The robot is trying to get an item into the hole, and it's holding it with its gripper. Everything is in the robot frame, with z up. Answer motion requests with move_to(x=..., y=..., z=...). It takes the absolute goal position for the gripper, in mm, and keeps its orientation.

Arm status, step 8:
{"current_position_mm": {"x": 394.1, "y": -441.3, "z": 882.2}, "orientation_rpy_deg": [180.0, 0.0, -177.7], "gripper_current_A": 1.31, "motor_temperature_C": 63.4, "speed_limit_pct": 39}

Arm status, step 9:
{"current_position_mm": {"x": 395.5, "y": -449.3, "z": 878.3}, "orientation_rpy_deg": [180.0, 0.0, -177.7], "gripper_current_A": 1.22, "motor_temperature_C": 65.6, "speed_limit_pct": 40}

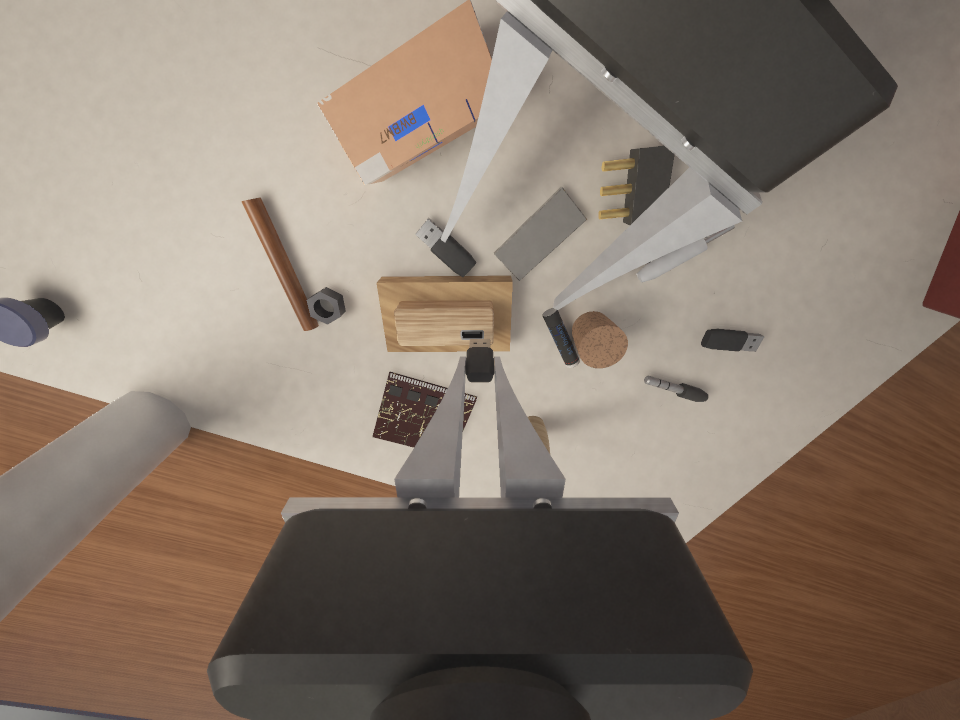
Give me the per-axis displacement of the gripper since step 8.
{"x": 1.4, "y": -8.0, "z": -3.9}
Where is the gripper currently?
{"x": 395.5, "y": -449.3, "z": 878.3}
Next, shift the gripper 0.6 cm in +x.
move_to(x=401.5, y=-449.3, z=878.3)
